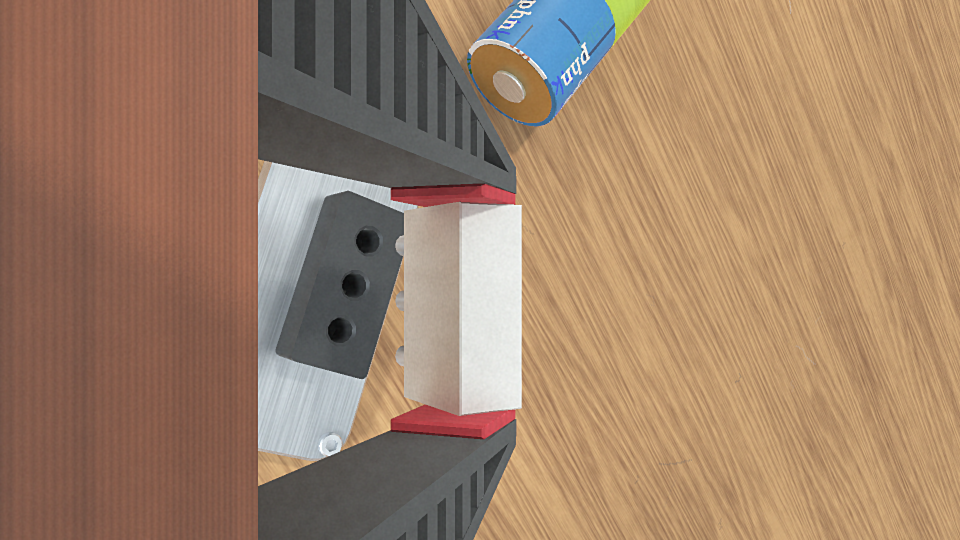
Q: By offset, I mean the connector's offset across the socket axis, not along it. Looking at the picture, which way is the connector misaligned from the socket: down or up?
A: Down

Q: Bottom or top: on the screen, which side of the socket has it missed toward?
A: bottom

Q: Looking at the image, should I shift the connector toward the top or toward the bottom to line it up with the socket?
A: Shift it toward the top of the image.

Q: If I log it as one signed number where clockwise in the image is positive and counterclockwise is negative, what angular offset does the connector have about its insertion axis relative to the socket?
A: -18°
